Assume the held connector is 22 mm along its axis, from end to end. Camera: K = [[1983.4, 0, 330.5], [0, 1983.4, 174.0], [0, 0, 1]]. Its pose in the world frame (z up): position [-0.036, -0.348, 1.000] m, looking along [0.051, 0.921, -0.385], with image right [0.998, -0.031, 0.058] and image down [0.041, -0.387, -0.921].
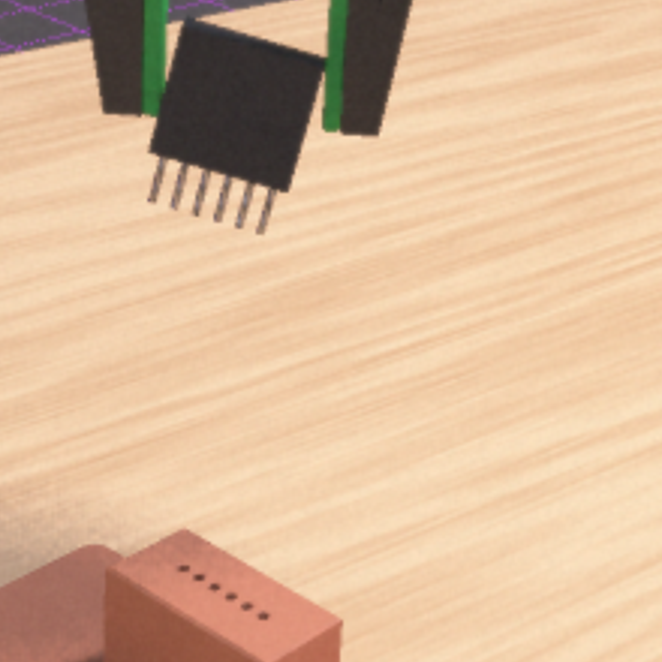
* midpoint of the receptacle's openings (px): [222, 591]
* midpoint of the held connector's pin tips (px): [206, 217]
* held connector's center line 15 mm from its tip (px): [240, 96]
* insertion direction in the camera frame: [-0.06, 0.92, 0.39]
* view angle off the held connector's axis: 68°
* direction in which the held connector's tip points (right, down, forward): [-0.27, 0.90, 0.34]
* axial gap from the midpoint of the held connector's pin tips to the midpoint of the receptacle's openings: 38.9 mm
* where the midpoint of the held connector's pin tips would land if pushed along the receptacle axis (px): [195, 512]
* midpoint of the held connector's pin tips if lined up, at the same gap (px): [235, 281]

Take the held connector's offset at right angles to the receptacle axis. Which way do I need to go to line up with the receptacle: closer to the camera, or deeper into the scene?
Closer to the camera.

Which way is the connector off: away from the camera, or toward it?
away

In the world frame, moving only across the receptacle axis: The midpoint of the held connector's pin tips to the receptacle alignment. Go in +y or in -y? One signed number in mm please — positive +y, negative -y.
-16.1

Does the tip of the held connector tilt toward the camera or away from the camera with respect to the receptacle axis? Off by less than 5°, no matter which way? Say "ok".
ok

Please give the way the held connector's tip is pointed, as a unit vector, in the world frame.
[-0.21, -0.02, -0.98]

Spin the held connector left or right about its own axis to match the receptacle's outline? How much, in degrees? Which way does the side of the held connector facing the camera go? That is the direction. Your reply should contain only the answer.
left, 37°

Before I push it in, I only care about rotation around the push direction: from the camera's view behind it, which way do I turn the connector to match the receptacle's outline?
Clockwise

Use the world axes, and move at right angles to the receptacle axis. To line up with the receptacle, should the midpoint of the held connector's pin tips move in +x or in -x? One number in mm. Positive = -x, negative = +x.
-3.5

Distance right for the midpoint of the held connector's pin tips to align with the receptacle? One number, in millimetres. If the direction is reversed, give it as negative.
3.5

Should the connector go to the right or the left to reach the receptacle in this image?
The right

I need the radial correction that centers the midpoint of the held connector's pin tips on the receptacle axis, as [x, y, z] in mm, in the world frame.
[3.5, -16.1, 0.0]

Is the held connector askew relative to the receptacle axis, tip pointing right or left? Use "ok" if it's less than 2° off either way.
left

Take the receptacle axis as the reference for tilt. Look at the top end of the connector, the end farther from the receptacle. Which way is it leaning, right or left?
Right
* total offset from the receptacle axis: 16.5 mm
